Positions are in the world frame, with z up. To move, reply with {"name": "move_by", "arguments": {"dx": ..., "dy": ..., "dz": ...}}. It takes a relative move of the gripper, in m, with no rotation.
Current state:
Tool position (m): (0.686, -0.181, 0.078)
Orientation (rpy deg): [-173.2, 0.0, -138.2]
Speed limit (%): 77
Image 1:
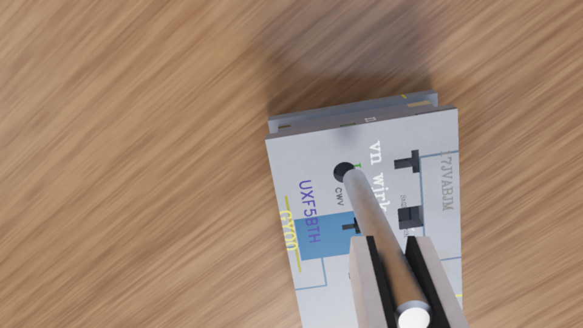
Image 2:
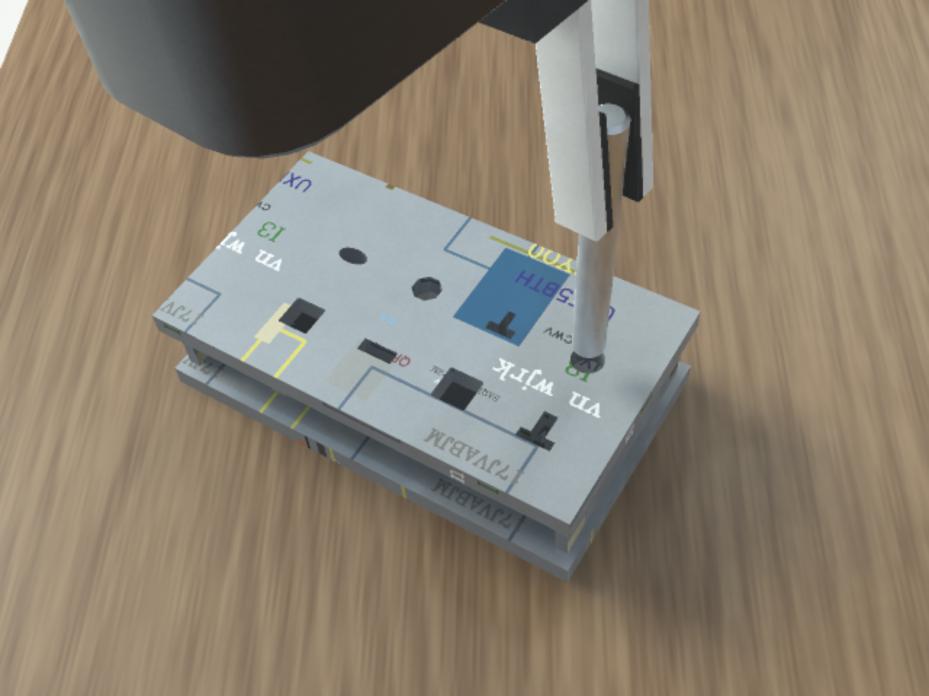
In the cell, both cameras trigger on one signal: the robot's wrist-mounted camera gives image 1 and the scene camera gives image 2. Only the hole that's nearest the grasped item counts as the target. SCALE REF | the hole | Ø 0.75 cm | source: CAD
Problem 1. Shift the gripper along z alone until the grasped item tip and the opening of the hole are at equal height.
{"name": "move_by", "arguments": {"dx": 0.000, "dy": 0.000, "dz": -0.008}}
